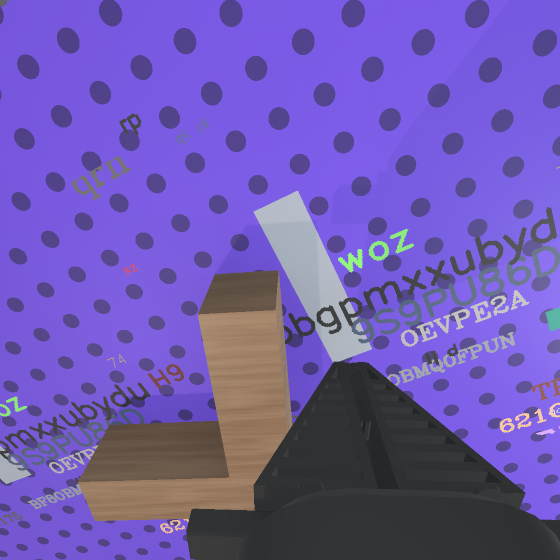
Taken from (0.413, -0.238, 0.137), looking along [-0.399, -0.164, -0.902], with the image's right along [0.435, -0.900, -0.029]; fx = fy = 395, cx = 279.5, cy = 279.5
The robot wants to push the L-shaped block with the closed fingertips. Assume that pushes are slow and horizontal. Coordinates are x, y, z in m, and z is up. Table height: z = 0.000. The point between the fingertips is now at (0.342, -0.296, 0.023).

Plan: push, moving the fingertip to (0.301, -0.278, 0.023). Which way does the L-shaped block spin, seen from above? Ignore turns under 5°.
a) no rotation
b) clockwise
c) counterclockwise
a
